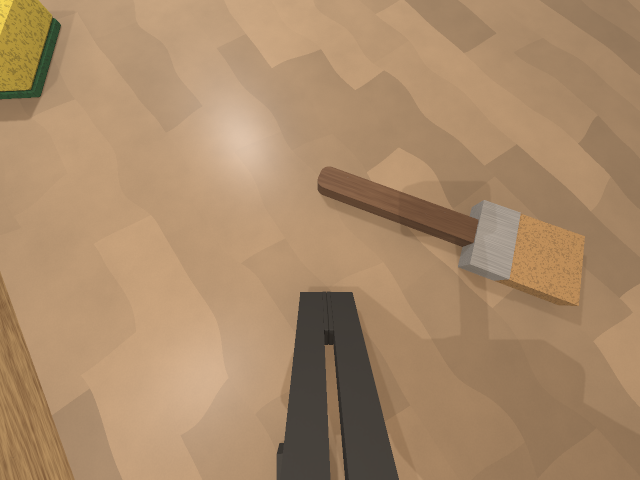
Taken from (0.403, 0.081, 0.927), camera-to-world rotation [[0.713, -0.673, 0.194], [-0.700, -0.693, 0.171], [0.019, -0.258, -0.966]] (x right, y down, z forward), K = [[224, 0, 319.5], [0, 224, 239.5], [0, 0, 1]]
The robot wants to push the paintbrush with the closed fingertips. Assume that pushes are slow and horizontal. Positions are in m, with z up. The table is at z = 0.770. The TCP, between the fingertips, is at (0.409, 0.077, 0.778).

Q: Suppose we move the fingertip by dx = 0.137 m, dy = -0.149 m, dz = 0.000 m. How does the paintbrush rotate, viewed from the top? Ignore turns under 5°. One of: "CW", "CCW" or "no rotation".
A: no rotation

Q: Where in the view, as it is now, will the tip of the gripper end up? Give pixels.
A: (637, 314)
